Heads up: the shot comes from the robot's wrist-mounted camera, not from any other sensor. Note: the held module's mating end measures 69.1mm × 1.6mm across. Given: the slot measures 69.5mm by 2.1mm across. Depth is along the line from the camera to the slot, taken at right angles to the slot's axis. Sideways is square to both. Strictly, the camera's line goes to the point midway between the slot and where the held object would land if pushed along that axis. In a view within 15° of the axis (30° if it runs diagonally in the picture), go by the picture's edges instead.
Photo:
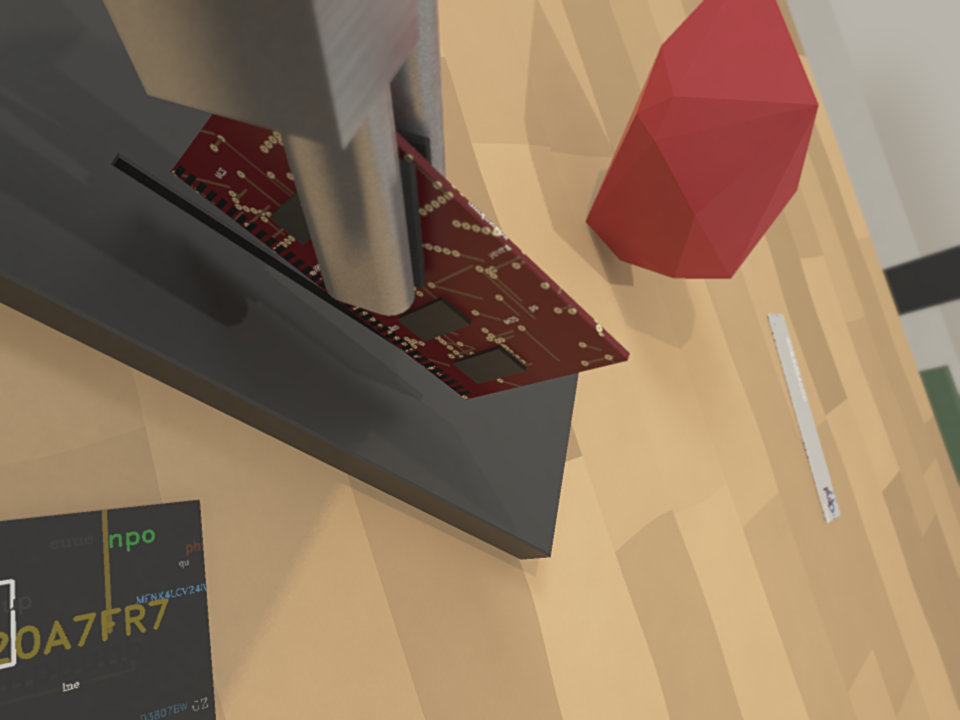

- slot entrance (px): (290,271)
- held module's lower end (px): (336,295)
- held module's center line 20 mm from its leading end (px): (392,264)
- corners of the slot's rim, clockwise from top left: (125,159), (421,351), (418,359), (119,167)
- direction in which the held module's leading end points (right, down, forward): [-0.62, 0.19, 0.76]
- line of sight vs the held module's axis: 32°
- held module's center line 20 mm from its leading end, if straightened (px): (400,257)
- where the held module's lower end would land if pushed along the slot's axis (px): (310,311)

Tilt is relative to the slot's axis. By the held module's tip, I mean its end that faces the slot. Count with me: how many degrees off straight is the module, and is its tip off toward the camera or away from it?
6 degrees, away from the camera.

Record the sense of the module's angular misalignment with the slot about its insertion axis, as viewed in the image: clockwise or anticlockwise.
clockwise

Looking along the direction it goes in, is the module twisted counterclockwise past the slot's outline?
No.
